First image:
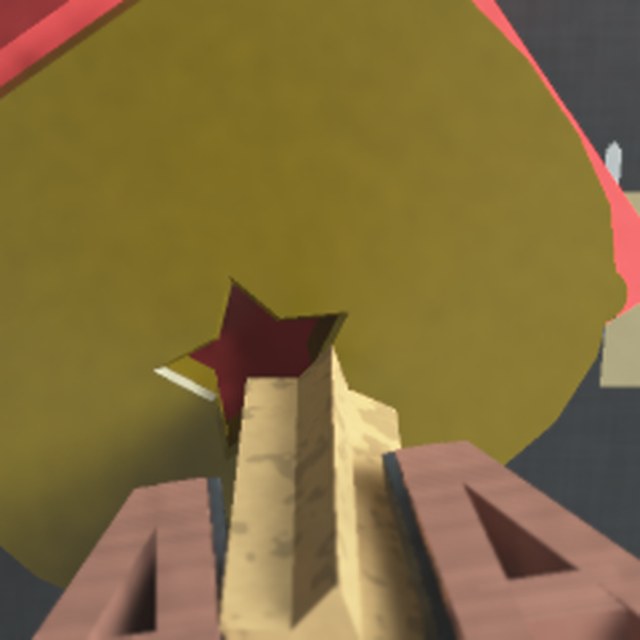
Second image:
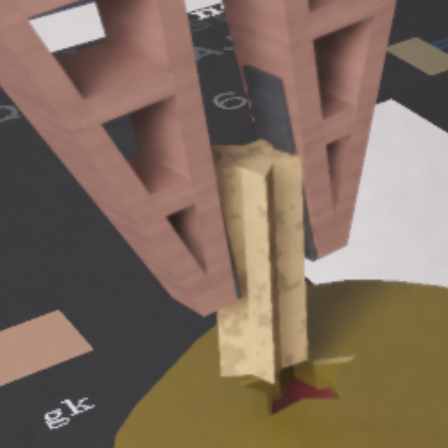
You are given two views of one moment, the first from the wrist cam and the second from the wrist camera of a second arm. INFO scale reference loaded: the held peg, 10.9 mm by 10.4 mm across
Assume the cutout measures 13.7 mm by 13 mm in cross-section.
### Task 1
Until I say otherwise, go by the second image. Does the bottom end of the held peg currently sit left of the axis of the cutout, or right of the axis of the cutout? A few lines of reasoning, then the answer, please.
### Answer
Leading end at (260, 361), cutout at (298, 379)
Gap along the axis ≈ 3.8 mm
Pushed straight in, it lands at (266, 385)
Its miss has a component of 33.0 px left
Scale that way ≈ 8.05 px/mm
Offset = 33.0 / 8.05 = 4.1 mm
So: Left

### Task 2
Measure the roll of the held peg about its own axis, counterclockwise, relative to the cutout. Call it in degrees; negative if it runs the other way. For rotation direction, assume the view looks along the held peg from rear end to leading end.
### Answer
-27

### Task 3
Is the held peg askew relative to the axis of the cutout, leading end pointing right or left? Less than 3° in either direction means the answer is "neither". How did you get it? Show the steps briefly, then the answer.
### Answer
Leading end at (260, 361)
20 mm back along its center line: (253, 218)
If it were straight, that would be at (230, 221)
The difference has a component of 23.7 px right
At about 8.61 px/mm, that's 23.7 / 8.61 = 2.8 mm
Its rear end leans asin(2.8 / 20) = 8° that way, so its leading end points left
So: Left
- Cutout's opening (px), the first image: (260, 370)
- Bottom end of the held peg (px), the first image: (316, 415)
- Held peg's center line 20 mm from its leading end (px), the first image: (317, 585)
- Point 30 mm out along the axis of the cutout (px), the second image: (255, 168)
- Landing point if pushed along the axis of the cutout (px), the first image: (309, 389)
